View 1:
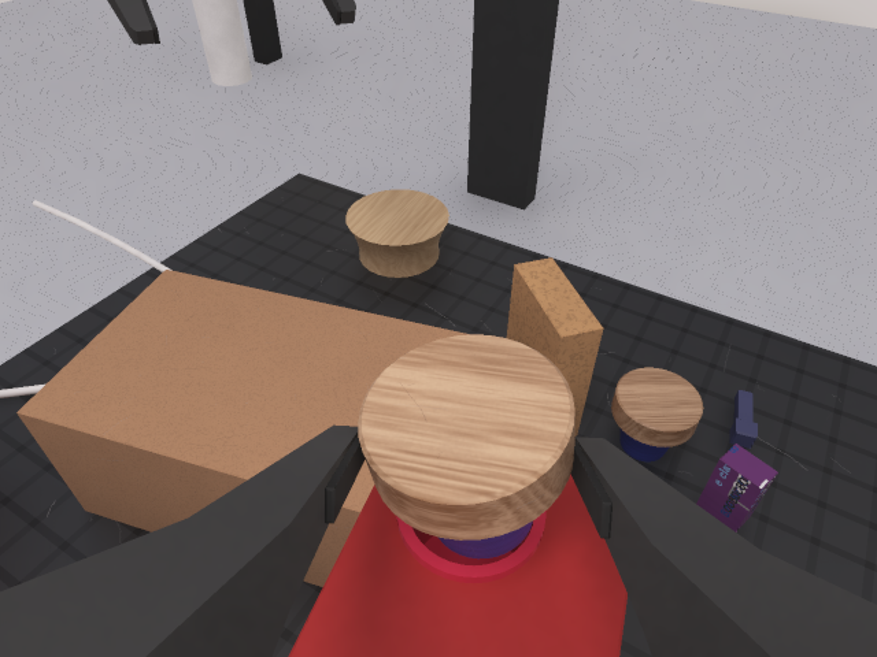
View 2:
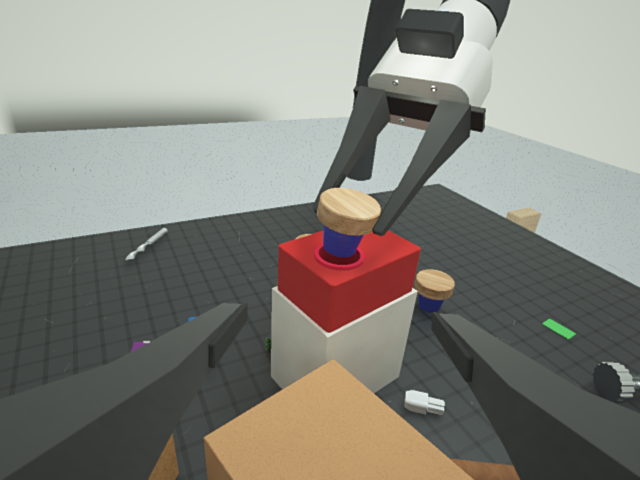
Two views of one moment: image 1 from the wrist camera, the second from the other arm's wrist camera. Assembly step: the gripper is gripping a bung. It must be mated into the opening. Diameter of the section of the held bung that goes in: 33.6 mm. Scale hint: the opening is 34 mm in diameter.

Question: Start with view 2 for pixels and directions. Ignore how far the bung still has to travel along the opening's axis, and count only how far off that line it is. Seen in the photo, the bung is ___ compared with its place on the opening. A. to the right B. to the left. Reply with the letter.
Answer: B
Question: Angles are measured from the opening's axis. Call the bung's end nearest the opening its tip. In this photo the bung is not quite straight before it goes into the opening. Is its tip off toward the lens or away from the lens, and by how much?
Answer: Away from the lens, 4°
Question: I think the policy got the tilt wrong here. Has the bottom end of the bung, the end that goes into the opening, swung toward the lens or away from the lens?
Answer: away
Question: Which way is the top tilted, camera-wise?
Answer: Toward the camera.
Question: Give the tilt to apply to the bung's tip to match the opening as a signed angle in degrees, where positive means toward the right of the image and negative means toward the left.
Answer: +7°
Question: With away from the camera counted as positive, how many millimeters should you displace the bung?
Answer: -4.3 mm
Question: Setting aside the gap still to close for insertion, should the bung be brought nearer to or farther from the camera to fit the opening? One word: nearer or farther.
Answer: nearer
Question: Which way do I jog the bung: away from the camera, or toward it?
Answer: toward
